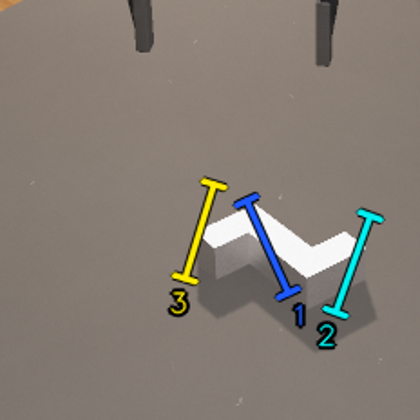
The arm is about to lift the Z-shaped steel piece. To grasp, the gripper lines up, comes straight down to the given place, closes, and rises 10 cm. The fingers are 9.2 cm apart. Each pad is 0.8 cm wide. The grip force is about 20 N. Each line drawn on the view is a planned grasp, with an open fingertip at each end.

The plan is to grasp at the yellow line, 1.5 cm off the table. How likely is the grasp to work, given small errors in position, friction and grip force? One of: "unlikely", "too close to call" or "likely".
unlikely
